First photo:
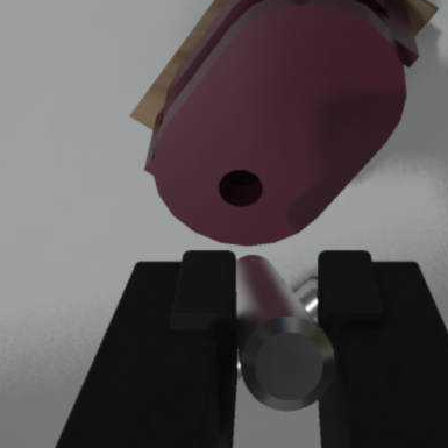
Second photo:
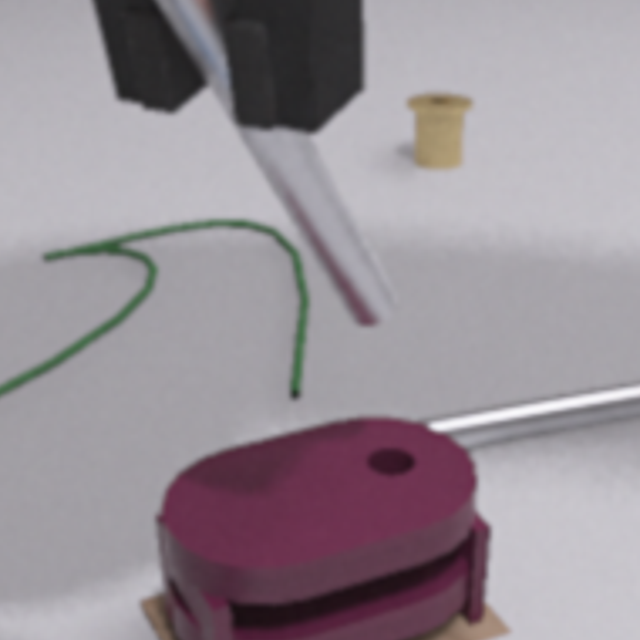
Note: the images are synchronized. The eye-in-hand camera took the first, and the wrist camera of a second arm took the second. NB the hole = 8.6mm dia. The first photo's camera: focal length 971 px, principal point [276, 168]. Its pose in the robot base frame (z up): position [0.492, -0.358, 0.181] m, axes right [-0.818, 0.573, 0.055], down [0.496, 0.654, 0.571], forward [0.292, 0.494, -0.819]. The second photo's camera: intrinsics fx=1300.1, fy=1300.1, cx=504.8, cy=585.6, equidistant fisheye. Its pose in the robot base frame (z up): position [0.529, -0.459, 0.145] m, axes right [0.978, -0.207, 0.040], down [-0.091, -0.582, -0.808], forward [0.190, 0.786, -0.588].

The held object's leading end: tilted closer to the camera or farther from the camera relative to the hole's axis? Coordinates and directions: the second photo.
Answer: farther

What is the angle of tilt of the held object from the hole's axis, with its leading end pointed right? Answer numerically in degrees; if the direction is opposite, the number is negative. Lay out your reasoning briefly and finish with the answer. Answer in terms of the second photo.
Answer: Leading end at [374, 308]
50 mm back along its center line: [258, 106]
If it were straight, that would be at [385, 4]
The difference has a component of 114.9 px left
At about 7.35 px/mm, that's 114.9 / 7.35 = 15.6 mm
Its back end leans asin(15.6 / 50) = 18° that way, so its leading end points right
=> 18

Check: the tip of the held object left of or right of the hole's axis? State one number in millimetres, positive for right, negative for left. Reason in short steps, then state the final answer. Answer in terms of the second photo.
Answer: Leading end at [374, 308], hole at [390, 461]
Gap along the axis ≈ 29.8 mm
Pushed straight in, it lands at [370, 462]
Its miss has a component of 20.3 px left
Scale that way ≈ 5.79 px/mm
Offset = 20.3 / 5.79 = 3.5 mm
=> -3.5
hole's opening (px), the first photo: [240, 188]
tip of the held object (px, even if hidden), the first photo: [251, 279]
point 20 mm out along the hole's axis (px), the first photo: [236, 251]
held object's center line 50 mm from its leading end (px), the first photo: [270, 321]
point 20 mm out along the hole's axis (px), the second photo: [394, 361]
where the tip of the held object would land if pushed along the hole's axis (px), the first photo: [256, 180]

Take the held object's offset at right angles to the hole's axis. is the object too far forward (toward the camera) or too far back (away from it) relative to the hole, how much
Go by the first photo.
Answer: too far forward, 2.0 mm

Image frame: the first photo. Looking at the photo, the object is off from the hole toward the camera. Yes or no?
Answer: Yes
